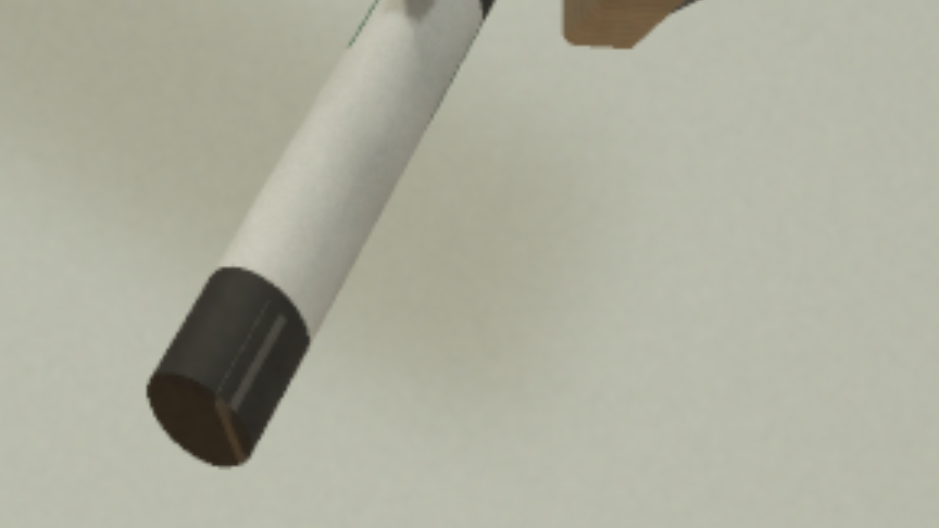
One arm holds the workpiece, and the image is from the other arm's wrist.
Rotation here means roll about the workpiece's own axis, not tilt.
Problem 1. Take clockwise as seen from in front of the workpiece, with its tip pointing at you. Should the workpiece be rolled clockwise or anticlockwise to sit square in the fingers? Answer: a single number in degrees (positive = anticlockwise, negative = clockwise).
-13
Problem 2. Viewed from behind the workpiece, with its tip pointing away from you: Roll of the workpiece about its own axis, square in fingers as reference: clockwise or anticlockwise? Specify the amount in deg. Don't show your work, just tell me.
13° clockwise
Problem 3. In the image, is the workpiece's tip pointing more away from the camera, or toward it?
toward
